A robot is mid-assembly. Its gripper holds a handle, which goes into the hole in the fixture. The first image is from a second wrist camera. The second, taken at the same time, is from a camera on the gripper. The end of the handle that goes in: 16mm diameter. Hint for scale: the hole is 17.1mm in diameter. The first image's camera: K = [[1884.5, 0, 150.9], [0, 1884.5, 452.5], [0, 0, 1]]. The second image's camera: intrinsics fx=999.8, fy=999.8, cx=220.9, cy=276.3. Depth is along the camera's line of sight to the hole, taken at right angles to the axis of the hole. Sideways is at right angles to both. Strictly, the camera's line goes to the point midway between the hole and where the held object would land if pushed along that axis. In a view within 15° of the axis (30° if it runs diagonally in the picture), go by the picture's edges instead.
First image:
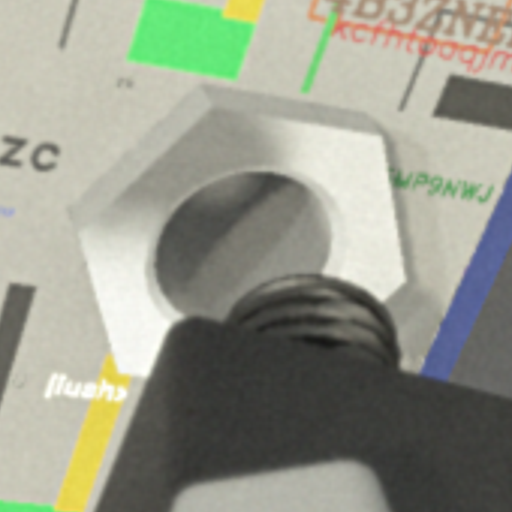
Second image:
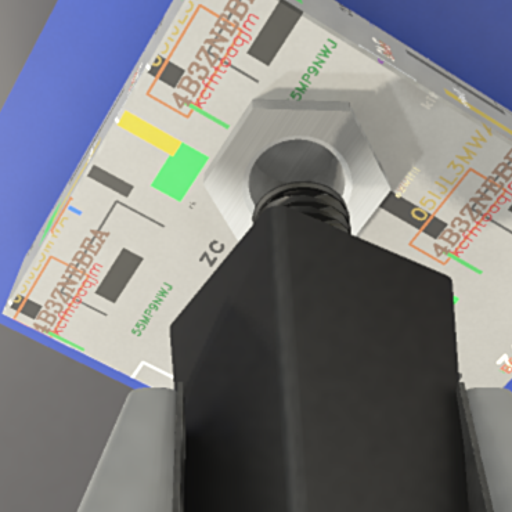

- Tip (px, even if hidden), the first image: [308, 340]
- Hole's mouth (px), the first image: [247, 258]
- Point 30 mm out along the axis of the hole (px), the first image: [343, 459]
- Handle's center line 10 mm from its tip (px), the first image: [308, 419]
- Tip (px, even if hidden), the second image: [300, 214]
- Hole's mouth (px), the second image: [296, 186]
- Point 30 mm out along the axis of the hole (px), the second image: [304, 272]
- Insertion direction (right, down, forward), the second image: [0.03, -0.51, 0.86]
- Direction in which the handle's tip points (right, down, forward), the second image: [0.00, -0.73, 0.68]
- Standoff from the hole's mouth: 14.2 mm
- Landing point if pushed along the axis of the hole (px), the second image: [297, 177]
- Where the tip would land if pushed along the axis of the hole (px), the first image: [264, 252]
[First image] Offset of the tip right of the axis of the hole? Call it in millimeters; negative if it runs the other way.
1.7
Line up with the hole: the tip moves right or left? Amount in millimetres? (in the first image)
1.7 mm left
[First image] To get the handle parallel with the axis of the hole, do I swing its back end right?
Yes
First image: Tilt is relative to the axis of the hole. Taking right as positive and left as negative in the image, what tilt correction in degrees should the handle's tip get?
-17°
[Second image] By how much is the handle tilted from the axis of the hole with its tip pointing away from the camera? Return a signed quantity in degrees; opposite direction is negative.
-17
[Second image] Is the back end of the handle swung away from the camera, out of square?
Yes
